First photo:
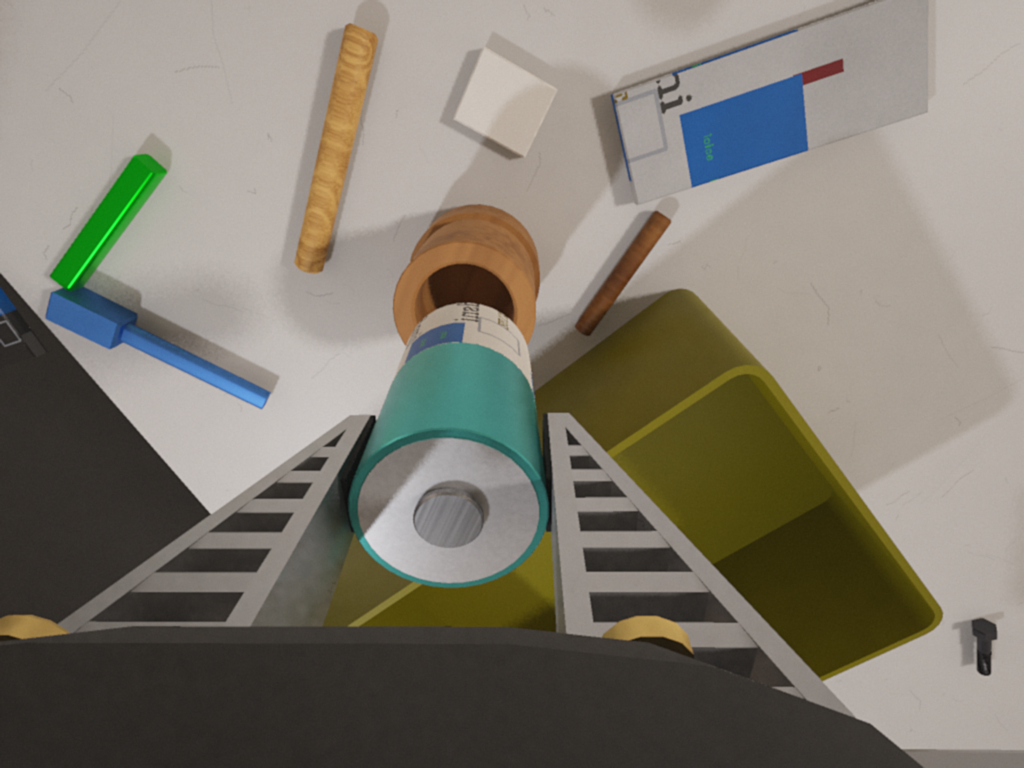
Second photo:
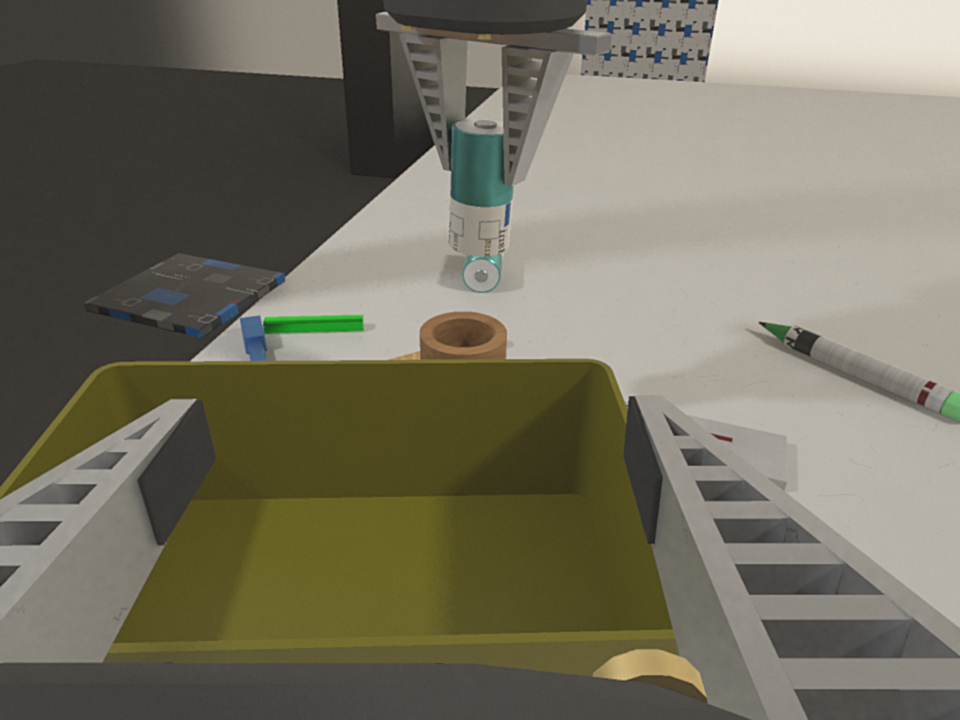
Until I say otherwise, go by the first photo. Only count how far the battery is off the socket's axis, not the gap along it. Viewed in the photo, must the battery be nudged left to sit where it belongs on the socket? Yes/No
Yes
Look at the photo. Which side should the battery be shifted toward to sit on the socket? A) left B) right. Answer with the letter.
A
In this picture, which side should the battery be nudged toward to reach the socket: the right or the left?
It should be nudged toward the left.
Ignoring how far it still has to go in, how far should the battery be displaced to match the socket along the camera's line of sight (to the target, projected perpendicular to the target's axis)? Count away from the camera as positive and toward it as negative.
+5.2 mm
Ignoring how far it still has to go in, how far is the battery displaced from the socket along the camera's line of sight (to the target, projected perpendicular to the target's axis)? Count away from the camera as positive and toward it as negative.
-5.2 mm
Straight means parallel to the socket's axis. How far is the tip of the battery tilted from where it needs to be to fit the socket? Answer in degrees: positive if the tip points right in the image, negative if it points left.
-2°
